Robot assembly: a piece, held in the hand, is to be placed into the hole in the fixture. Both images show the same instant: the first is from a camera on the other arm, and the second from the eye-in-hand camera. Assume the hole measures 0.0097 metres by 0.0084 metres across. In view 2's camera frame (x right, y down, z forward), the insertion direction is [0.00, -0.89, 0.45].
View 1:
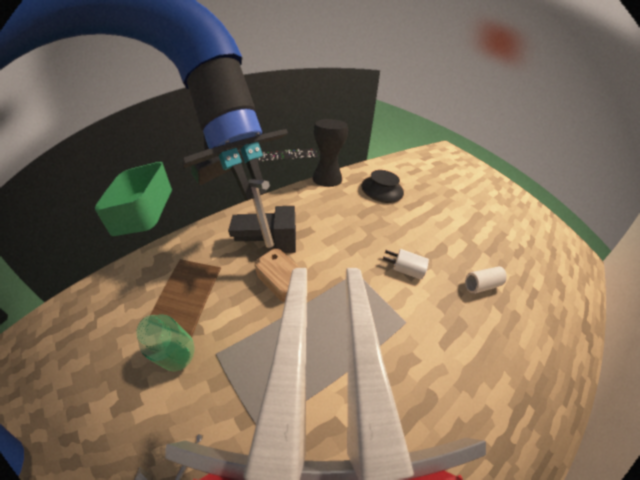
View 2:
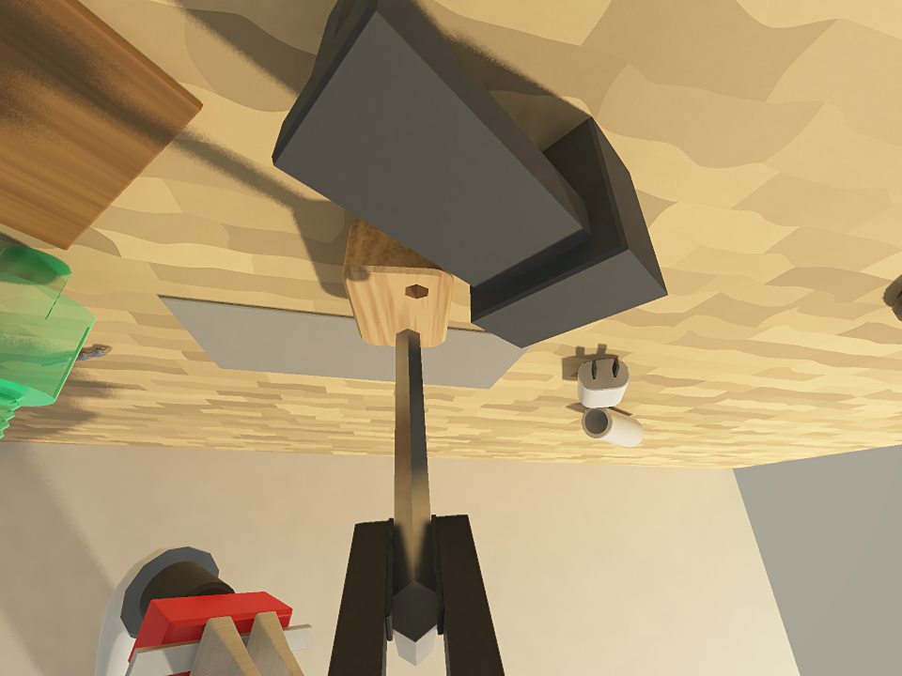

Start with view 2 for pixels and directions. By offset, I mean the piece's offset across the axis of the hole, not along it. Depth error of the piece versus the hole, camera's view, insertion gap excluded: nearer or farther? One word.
nearer

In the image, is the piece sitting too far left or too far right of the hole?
Left

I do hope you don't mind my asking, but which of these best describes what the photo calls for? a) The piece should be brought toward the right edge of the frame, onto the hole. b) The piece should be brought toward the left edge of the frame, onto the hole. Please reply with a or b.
a

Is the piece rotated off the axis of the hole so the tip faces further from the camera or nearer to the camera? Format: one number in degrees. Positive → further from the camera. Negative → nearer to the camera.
+21

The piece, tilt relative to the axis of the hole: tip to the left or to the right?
left

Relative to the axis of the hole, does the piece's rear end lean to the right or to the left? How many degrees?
3° right
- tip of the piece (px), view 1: (270, 246)
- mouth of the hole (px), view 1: (274, 256)
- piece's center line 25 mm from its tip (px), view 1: (264, 226)
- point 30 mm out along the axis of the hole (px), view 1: (271, 239)
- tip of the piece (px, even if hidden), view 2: (407, 337)
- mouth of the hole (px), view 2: (416, 291)
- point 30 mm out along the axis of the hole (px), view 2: (412, 369)
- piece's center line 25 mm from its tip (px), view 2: (409, 397)
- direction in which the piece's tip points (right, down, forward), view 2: [-0.10, -0.68, 0.73]
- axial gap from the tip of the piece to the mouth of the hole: 19 mm
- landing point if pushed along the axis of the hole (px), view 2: (410, 288)
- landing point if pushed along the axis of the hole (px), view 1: (271, 256)

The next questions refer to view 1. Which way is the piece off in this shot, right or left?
It's off to the left.
